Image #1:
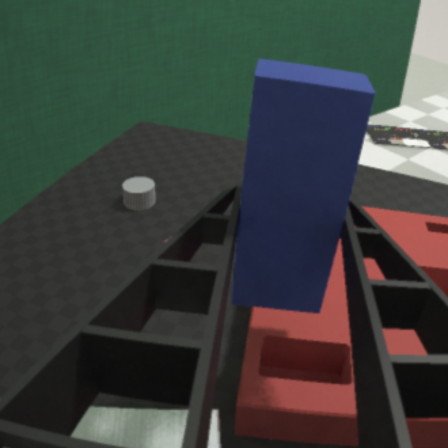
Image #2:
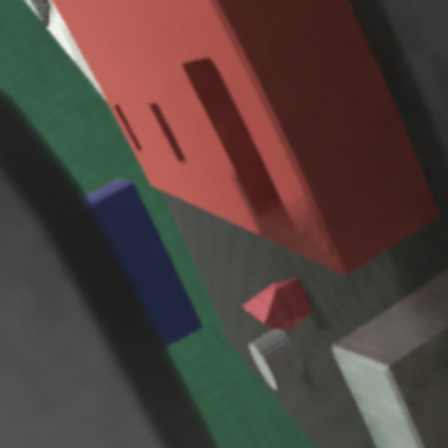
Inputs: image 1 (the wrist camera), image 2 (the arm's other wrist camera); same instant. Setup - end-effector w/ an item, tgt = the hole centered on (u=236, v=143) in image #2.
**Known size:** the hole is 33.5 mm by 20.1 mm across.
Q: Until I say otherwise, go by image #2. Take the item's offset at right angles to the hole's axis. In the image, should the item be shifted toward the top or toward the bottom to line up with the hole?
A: Toward the top
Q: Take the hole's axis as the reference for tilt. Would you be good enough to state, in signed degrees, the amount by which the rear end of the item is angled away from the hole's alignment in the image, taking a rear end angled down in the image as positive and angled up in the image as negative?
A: -2°
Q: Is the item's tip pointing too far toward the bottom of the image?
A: Yes
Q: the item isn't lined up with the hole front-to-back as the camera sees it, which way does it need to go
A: forward, toward the camera
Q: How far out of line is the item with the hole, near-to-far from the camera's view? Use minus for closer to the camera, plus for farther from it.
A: +16.1 mm
